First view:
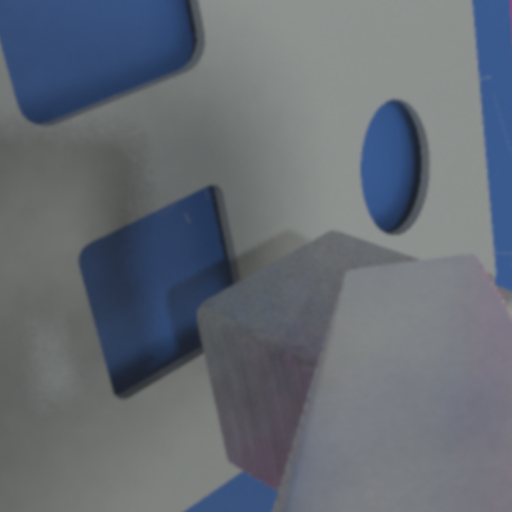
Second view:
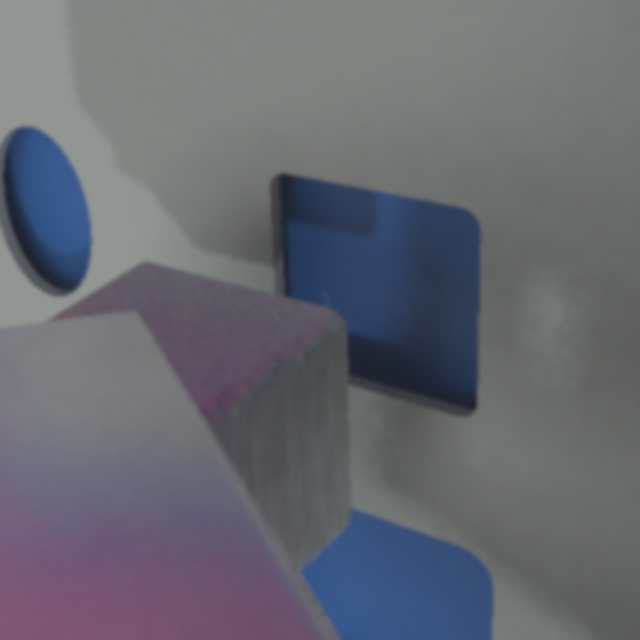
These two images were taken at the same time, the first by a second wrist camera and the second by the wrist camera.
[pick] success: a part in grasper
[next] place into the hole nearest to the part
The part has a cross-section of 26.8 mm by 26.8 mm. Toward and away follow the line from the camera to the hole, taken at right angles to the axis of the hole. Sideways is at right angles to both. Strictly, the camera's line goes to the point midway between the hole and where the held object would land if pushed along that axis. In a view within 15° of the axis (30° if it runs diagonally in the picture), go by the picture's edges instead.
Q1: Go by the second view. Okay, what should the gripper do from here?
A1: It's lined up and straight, so push it straight in.
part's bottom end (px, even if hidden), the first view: (282, 344)
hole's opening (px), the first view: (169, 291)
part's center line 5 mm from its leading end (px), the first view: (306, 355)
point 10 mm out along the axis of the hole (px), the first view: (207, 308)
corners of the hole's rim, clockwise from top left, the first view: (74, 250), (220, 179), (249, 326), (116, 405)
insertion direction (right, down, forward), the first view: [-0.71, -0.23, 0.67]
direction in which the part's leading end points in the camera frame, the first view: [-0.71, -0.24, 0.66]
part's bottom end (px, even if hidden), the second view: (242, 391)
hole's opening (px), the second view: (371, 294)
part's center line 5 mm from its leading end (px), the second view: (216, 411)
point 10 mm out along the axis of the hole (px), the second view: (327, 328)
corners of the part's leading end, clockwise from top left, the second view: (140, 261), (345, 314), (349, 526), (157, 456)
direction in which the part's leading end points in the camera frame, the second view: [0.68, -0.39, 0.62]
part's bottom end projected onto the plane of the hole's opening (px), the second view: (371, 291)
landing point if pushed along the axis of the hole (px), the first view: (169, 293)
